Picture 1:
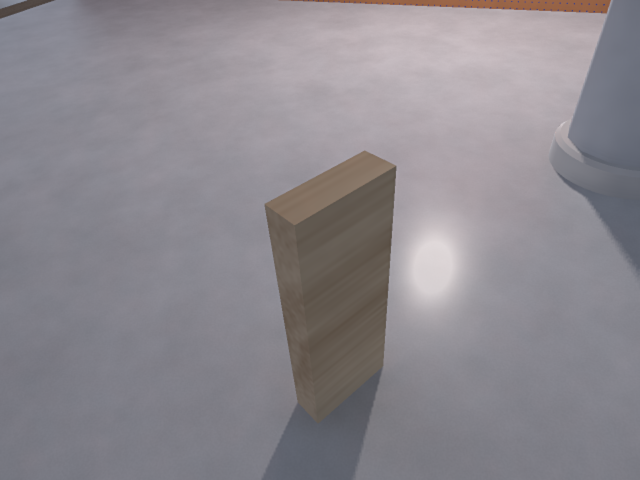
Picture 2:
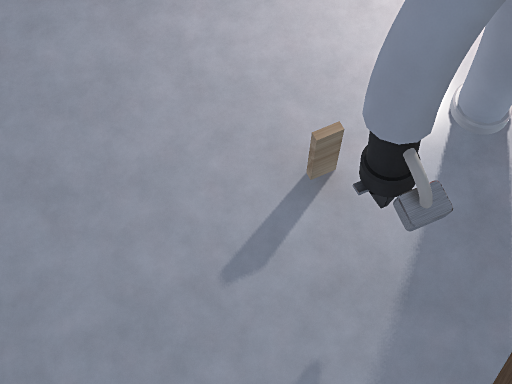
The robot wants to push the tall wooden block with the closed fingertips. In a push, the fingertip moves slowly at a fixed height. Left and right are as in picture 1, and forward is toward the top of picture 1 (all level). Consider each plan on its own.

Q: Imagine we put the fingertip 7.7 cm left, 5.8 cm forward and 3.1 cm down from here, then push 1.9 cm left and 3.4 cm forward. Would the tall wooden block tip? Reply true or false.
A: true

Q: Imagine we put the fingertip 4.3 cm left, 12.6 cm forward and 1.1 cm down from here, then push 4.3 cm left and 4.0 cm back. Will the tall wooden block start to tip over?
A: Yes

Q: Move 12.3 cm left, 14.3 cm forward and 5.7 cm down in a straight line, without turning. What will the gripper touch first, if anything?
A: The tall wooden block

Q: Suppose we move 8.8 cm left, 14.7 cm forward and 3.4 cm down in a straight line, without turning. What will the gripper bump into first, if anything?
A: The tall wooden block

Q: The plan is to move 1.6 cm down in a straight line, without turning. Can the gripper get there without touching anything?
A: Yes.
